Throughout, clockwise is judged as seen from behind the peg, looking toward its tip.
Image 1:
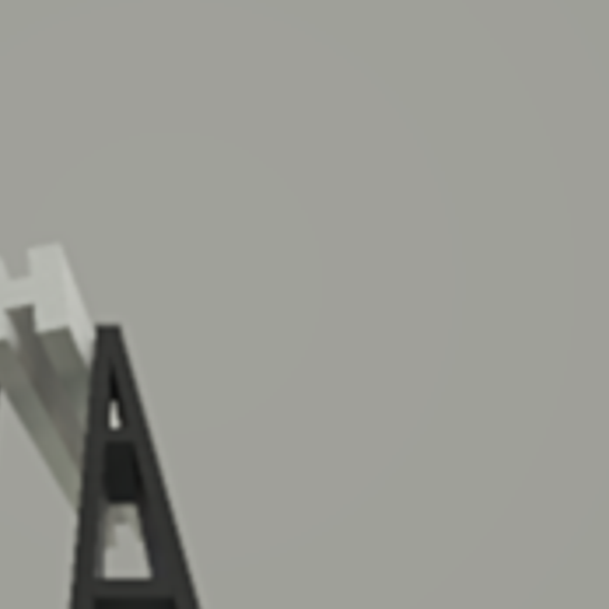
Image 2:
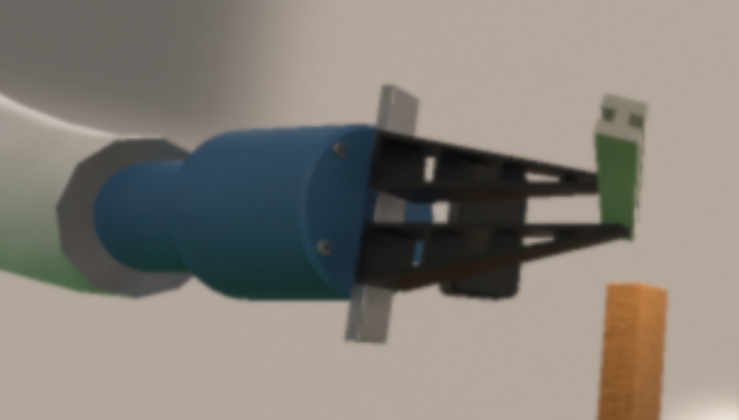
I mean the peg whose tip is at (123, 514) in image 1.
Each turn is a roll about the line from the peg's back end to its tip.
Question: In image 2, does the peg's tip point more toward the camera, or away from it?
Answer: toward

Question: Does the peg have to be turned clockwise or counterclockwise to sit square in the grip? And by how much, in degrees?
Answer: clockwise, 9 degrees

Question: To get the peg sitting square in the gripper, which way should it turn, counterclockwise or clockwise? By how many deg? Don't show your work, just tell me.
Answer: clockwise, 9 degrees
